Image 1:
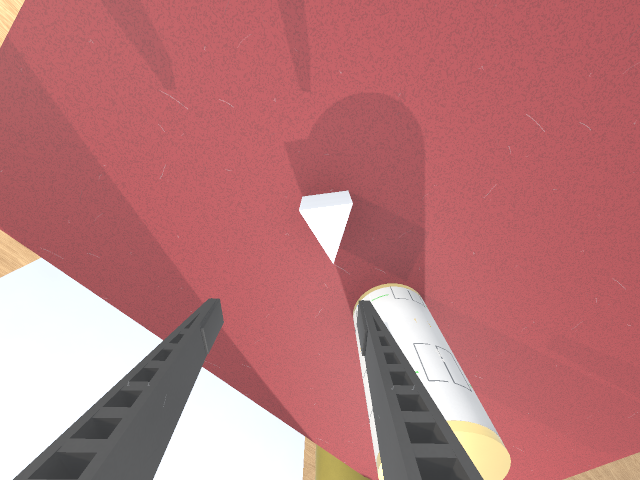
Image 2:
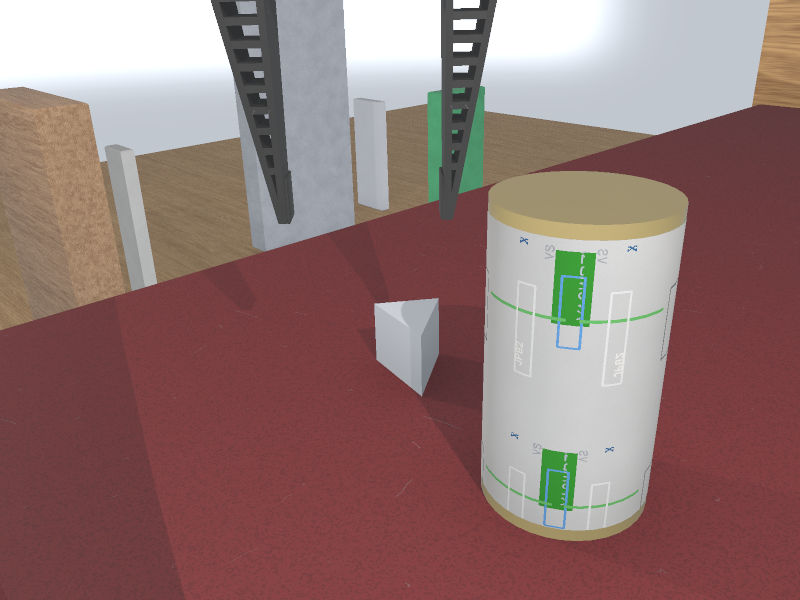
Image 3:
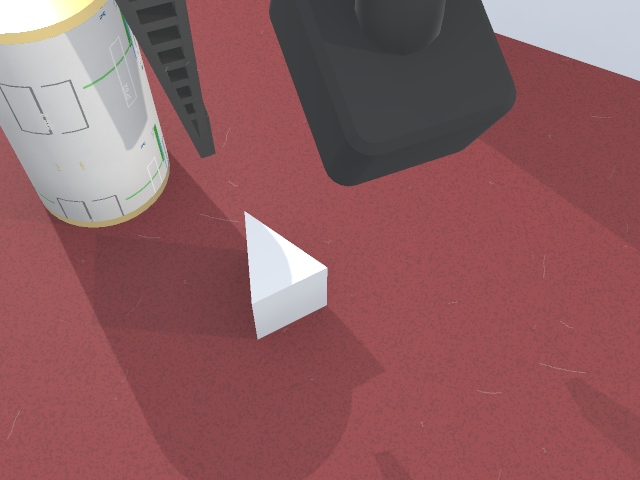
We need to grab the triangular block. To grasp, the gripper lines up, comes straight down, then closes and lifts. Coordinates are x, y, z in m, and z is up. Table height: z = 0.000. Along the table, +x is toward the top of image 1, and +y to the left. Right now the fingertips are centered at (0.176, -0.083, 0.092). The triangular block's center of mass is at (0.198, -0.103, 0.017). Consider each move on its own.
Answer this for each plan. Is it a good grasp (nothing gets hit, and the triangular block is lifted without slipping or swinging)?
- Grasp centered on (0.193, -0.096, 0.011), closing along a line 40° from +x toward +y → Yes.
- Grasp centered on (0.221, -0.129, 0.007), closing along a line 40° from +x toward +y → No.
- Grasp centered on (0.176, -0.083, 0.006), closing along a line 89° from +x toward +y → Yes.
